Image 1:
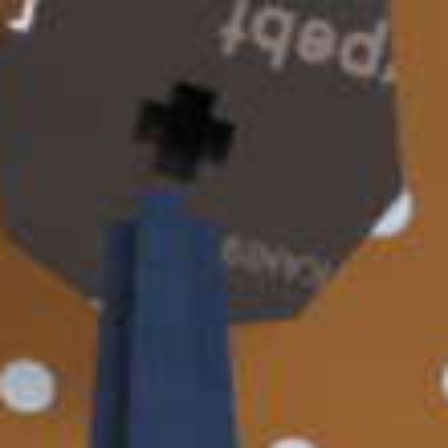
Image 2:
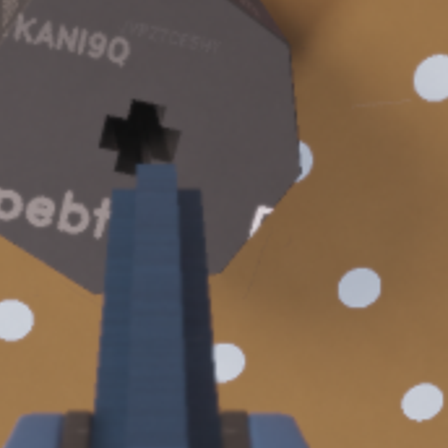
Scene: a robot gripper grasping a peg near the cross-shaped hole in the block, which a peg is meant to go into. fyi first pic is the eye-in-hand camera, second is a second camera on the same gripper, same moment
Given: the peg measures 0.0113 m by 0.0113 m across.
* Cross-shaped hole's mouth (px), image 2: (139, 139)
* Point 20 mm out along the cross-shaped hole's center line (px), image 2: (152, 187)
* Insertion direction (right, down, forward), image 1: [0.10, -0.42, 0.90]
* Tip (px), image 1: (162, 244)
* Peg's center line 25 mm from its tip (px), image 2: (156, 282)
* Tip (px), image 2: (156, 206)
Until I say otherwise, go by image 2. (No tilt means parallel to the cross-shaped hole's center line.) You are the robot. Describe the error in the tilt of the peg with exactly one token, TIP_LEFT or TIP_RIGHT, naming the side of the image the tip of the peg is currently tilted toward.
TIP_RIGHT
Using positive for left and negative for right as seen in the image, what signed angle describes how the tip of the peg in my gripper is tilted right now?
-5°
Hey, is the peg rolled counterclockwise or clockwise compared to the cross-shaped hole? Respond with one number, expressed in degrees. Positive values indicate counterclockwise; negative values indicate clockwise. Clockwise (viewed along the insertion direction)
14
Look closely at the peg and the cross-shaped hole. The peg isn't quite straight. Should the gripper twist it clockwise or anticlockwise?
clockwise
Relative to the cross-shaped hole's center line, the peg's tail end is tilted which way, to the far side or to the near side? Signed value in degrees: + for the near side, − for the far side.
3
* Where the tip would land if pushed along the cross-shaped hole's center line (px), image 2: (132, 119)
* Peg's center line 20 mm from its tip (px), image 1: (162, 316)
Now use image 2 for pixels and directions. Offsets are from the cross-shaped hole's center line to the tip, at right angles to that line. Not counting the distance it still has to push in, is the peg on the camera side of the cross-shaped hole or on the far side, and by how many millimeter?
On the camera side, 3.3 mm.
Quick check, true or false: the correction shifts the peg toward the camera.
False
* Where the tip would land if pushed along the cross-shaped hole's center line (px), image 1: (192, 158)
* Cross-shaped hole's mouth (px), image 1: (183, 132)
